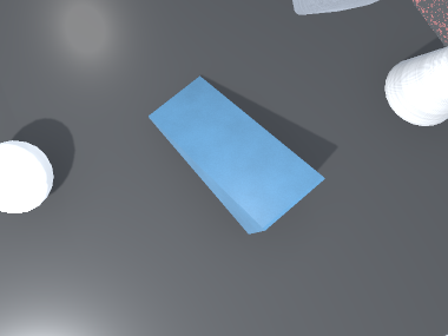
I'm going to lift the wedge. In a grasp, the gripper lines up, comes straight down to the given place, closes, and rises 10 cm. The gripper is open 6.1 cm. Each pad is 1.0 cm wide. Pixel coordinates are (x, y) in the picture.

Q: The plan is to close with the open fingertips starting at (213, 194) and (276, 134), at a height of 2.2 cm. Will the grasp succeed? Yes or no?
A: Yes
